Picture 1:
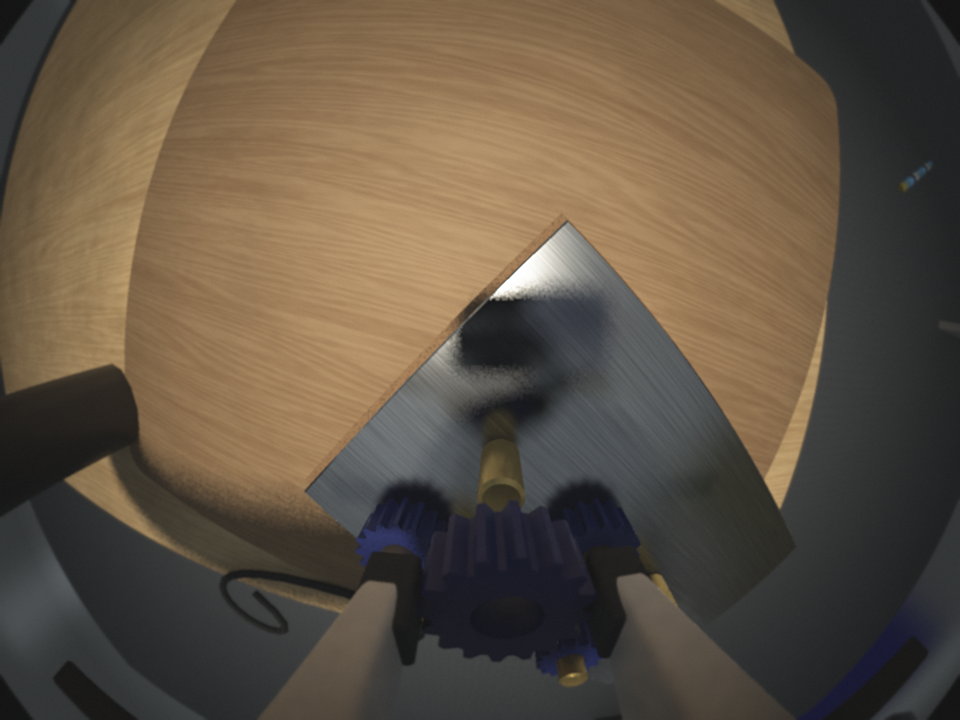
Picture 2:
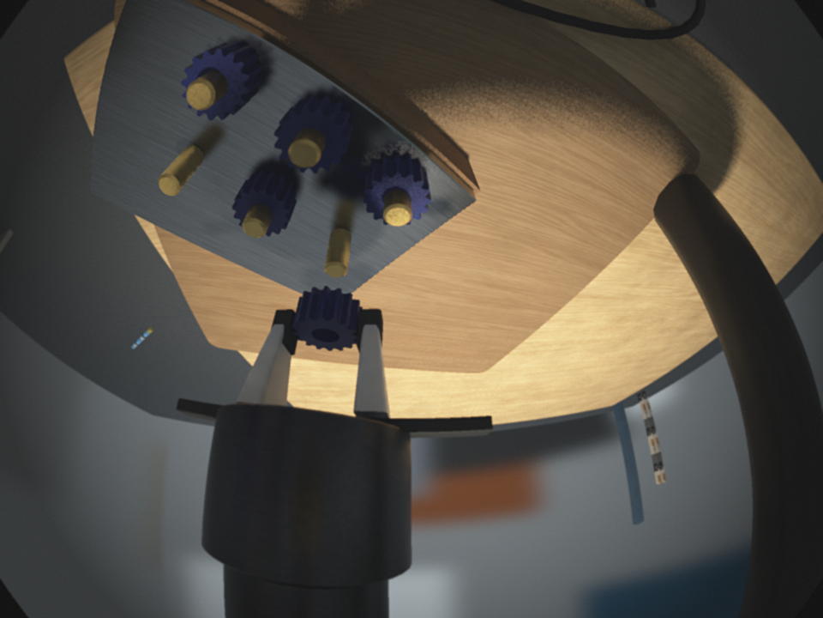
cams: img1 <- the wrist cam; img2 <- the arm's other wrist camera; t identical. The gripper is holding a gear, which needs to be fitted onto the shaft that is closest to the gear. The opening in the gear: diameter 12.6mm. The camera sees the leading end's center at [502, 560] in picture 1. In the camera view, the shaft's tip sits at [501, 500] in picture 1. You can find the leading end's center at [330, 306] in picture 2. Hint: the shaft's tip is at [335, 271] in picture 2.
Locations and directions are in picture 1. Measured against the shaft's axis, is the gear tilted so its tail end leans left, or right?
Right
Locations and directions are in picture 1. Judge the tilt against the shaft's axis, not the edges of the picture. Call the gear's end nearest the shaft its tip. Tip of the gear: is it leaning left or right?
Left.
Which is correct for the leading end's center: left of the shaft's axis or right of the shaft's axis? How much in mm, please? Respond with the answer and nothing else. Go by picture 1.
0 mm
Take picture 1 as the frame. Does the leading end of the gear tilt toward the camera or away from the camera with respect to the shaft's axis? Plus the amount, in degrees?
Toward, 1°
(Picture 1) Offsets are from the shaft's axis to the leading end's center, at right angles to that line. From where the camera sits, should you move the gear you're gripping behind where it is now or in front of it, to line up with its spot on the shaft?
In front
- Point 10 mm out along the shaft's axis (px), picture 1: [501, 523]
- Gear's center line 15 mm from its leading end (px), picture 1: [507, 616]
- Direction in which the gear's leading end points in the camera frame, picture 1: [0.00, -0.19, 0.98]
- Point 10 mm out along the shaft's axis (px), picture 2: [333, 287]
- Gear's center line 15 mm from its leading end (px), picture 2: [325, 334]
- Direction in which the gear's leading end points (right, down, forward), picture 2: [0.00, -0.83, 0.56]
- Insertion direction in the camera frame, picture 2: [-0.05, -0.83, 0.55]
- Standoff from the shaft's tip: 22 mm
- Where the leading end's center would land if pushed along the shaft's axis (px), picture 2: [335, 270]
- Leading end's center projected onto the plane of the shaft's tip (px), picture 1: [501, 503]
